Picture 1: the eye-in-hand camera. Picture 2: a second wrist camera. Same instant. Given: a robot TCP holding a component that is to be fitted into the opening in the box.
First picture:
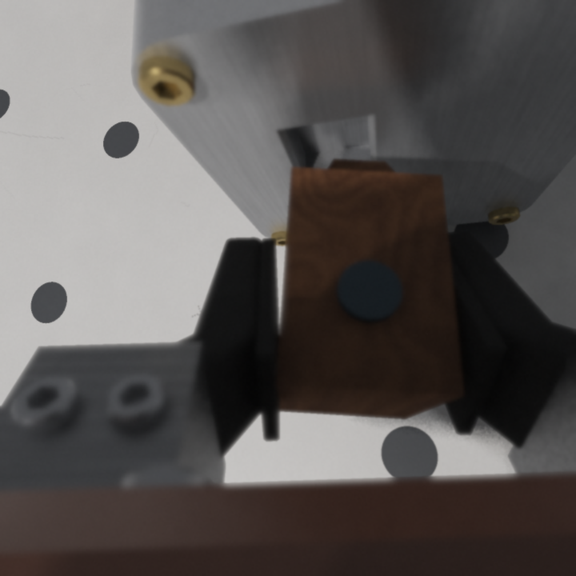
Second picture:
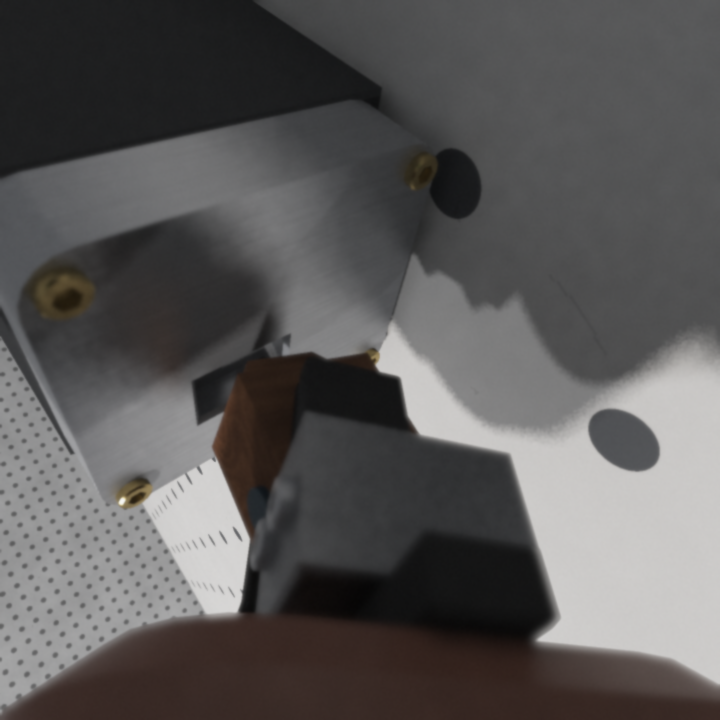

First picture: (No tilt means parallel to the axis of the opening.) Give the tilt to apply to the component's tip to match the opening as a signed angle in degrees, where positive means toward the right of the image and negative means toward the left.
-4°
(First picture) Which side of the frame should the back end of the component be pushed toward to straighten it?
Right
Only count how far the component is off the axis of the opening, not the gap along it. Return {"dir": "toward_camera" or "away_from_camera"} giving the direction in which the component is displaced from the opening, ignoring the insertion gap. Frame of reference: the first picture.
{"dir": "away_from_camera"}
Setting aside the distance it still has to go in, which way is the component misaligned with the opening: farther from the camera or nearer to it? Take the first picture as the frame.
Farther
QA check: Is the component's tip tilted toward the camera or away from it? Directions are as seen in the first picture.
The tip is tilted 12° away from the camera.
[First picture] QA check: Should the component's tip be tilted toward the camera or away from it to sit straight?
The tip should be tilted 12° toward the camera.
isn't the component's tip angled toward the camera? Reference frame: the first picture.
no
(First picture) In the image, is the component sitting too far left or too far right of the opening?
Right
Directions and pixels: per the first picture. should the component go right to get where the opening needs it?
no
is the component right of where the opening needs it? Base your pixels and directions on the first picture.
yes
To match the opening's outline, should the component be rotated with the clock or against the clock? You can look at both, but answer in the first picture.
against
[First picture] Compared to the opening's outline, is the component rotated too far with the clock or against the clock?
with
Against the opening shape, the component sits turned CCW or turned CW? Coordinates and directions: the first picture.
CW
